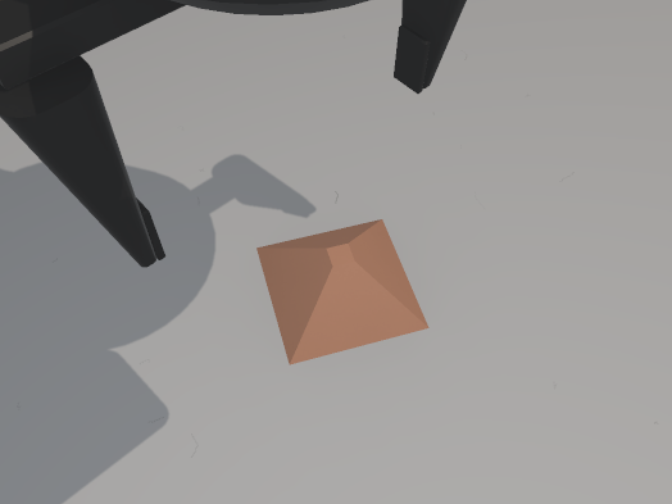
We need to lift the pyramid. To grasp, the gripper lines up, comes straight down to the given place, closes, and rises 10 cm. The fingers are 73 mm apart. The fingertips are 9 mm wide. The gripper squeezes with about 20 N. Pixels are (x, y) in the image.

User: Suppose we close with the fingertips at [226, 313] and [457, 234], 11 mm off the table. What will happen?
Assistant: It slips out of the fingers as they lift.
